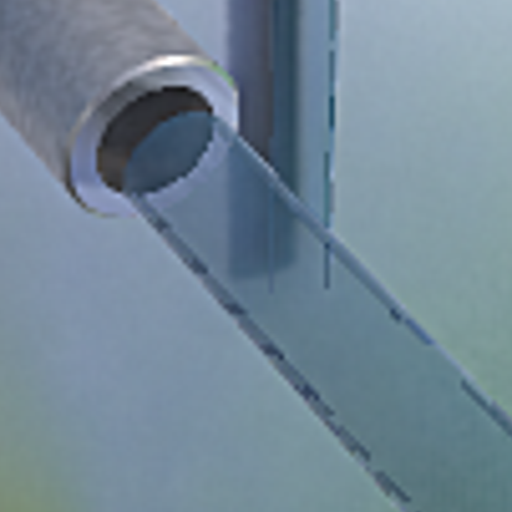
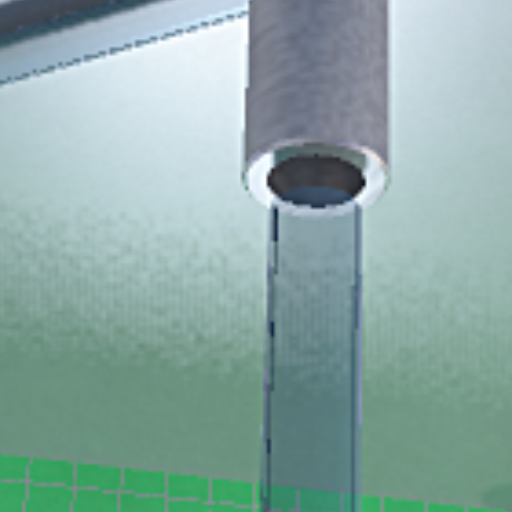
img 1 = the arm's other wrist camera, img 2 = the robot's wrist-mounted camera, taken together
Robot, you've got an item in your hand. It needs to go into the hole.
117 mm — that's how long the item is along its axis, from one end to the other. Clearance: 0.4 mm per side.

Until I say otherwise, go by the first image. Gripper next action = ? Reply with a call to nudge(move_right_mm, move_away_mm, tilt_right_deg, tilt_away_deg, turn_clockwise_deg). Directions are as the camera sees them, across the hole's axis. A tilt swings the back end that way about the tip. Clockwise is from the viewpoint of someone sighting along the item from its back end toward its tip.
nudge(-0.2, -0.2, 0, 0, 0)
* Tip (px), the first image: (179, 162)
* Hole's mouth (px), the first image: (156, 141)
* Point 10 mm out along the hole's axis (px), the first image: (229, 221)
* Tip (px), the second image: (315, 210)
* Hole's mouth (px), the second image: (315, 181)
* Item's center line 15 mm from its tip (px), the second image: (312, 364)
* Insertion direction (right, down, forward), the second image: [0.02, -0.90, 0.43]
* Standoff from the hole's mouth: 2.8 mm
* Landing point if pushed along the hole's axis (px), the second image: (316, 183)
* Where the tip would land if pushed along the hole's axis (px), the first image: (159, 141)
